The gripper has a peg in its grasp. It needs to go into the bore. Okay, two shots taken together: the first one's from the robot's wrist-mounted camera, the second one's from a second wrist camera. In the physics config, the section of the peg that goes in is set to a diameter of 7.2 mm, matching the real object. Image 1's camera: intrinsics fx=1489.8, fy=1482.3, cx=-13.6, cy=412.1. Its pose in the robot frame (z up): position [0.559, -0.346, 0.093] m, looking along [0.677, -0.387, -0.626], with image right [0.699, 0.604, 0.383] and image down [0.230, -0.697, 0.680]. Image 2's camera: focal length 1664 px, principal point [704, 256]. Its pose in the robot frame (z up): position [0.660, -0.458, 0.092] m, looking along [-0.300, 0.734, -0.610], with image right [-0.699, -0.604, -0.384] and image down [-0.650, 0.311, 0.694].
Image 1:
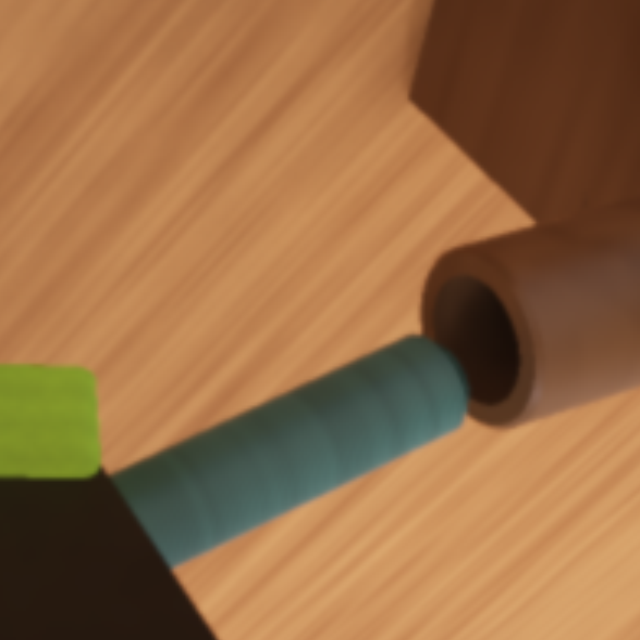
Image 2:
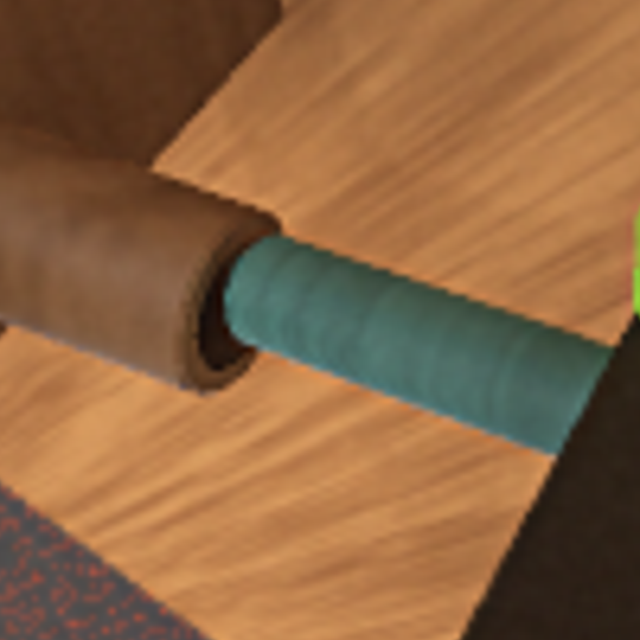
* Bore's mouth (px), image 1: [474, 340]
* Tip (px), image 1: [444, 376]
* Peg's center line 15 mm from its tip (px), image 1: [253, 467]
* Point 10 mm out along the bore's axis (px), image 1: [343, 380]
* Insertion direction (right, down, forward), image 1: [0.92, -0.27, 0.28]
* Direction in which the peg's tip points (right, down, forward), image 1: [0.89, -0.40, 0.23]
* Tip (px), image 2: [252, 284]
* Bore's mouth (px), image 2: [238, 304]
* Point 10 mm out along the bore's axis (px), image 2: [375, 353]
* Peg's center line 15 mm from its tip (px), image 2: [451, 354]
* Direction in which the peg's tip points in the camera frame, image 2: [-0.89, -0.27, 0.37]
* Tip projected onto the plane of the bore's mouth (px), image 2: [230, 276]
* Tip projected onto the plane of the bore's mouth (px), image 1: [464, 370]

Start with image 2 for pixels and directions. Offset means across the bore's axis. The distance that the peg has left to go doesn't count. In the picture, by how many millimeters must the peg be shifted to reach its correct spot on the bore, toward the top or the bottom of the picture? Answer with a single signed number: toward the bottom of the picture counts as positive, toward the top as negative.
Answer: +1.5 mm

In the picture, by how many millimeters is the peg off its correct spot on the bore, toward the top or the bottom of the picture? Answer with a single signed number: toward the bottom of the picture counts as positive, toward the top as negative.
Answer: -1.5 mm

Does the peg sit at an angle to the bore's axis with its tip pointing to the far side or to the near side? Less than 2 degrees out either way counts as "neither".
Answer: Far side

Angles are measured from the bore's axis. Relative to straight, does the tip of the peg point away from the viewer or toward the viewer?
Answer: away

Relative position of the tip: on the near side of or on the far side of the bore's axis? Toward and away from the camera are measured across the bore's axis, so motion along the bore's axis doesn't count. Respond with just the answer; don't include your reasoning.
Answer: Near side
